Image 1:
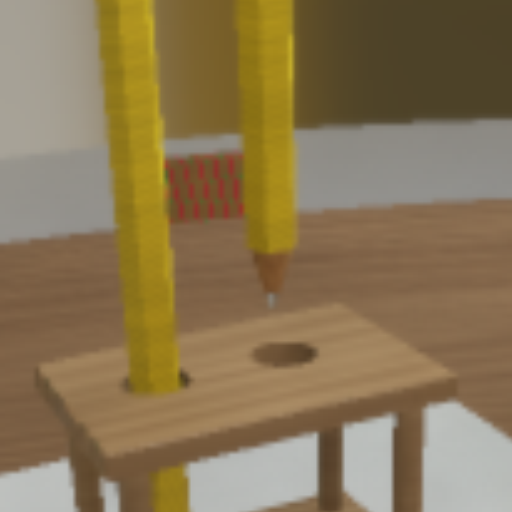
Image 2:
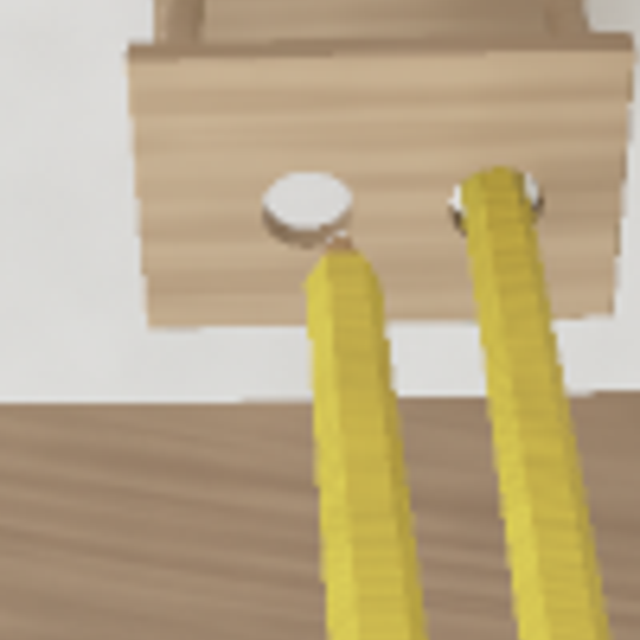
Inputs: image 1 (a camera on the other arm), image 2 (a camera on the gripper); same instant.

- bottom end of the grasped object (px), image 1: (272, 306)
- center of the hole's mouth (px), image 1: (283, 354)
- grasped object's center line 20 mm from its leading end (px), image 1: (269, 187)
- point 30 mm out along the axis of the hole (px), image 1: (276, 177)
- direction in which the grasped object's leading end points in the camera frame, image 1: [0.05, 0.80, 0.59]
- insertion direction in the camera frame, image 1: [0.06, 0.86, 0.51]
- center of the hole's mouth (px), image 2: (307, 210)
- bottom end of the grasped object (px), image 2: (338, 233)
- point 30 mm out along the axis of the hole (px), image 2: (310, 370)
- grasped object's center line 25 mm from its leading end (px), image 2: (350, 354)
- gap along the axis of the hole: 10.2 mm
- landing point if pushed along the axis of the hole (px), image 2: (336, 183)
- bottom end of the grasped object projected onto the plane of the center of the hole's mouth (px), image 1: (275, 365)
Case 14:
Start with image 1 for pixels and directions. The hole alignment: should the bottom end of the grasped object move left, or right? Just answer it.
right
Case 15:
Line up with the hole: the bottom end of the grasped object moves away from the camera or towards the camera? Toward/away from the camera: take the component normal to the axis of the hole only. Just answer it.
away
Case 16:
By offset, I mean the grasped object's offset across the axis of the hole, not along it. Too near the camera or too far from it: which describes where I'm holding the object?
Too near the camera.
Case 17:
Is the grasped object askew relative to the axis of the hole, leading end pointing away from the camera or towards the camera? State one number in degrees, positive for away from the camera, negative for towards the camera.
5
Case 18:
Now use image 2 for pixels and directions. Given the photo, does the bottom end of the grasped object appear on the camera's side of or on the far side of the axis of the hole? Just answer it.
camera's side
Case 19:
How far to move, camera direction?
3.8 mm away from the camera.
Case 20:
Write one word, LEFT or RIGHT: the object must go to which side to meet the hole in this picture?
LEFT
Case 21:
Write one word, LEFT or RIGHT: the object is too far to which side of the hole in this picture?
RIGHT
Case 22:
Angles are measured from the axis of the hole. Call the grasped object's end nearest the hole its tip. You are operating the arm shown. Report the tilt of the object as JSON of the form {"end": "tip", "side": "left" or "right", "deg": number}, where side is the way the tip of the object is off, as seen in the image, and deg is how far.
{"end": "tip", "side": "left", "deg": 2}
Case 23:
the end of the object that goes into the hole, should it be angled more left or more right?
right
